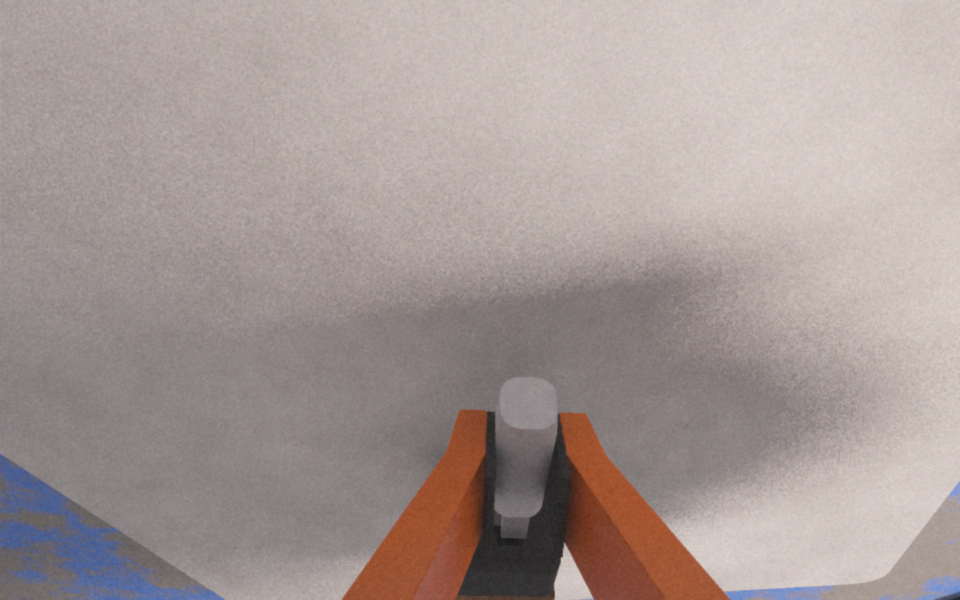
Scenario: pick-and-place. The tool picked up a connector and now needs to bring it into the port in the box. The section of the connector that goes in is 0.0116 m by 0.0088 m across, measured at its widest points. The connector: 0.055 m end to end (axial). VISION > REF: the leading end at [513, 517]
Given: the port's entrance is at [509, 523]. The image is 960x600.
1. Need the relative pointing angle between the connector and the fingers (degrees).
66°

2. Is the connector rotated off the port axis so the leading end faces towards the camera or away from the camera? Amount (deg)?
0°

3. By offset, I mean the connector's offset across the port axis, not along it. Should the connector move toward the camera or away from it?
away

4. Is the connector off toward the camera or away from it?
toward

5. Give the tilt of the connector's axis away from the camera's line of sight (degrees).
24°

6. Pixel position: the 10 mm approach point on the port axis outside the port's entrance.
[511, 508]

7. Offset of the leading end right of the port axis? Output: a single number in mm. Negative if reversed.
1

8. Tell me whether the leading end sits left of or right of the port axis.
Right

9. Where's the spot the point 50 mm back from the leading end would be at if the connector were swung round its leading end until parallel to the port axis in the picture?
[526, 416]

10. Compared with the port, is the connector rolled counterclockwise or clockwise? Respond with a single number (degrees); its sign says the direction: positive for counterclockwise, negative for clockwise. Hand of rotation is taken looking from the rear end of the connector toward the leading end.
-1

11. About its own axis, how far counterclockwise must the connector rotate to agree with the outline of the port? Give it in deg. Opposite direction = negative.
1

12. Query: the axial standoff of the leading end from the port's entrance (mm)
7 mm

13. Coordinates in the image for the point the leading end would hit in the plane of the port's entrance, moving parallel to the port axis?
[511, 527]

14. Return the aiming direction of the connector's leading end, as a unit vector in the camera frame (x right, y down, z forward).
[-0.02, 0.70, 0.72]

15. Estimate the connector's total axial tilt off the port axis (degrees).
0°
